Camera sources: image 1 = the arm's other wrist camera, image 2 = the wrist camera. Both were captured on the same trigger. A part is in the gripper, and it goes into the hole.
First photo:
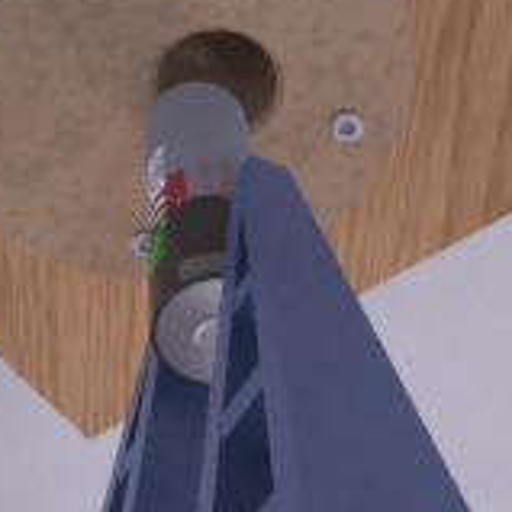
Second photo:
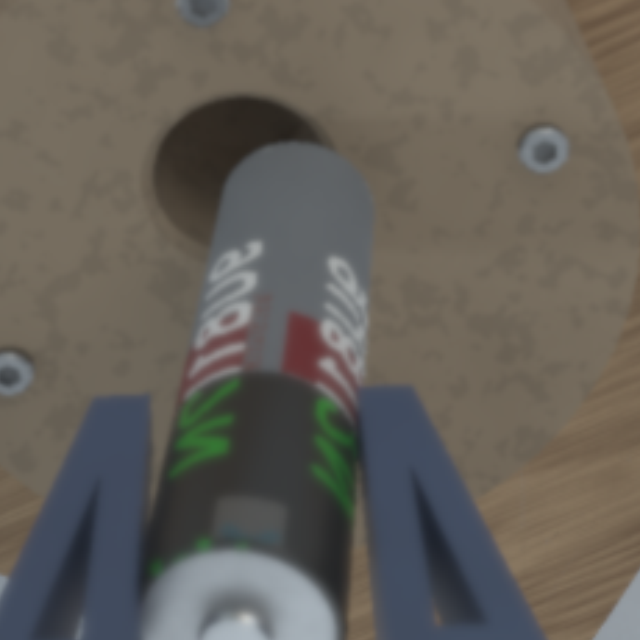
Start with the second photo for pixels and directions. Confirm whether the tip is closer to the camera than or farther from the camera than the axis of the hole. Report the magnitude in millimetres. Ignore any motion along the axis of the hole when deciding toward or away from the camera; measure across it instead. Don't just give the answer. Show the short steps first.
The second photo: tip at (298, 207), hole at (241, 181)
The first photo: tip at (195, 127), hole at (216, 87)
Let g be the gap along the axis, d the offset away from the second photo's camera, and s the offset to the right in the second photo
s ≈ 5.2 mm
In the second photo it looks 2.5 mm out along the axis: 0.52 g + 0.85 d - 0.03 s = 2.5
In the first photo it looks 5.6 mm out along the axis: 0.49 g - 0.4 d + 0.77 s = 5.6
Solving: g = 3.9 mm, d = 0.8 mm
Answer: Farther, 0.8 mm
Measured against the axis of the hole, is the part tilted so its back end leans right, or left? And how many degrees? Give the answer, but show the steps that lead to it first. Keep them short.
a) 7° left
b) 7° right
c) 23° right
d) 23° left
Tip at (298, 207)
30 mm back along its center line: (267, 424)
If it were straight, that would be at (313, 423)
The difference has a component of 46.3 px left
At about 13.08 px/mm, that's 46.3 / 13.08 = 3.5 mm
Its back end leans asin(3.5 / 30) = 7° that way, so its tip points right
Answer: a
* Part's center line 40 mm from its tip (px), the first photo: (212, 280)
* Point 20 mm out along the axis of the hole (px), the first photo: (218, 164)
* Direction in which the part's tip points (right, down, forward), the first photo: [-0.06, -0.44, 0.90]
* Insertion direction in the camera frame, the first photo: [-0.01, -0.53, 0.85]
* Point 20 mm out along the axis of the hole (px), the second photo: (243, 308)
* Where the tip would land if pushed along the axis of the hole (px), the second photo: (296, 186)
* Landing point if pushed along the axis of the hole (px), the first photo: (195, 113)
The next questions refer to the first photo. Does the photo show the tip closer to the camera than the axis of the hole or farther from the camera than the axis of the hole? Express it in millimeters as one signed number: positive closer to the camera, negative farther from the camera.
-4.4
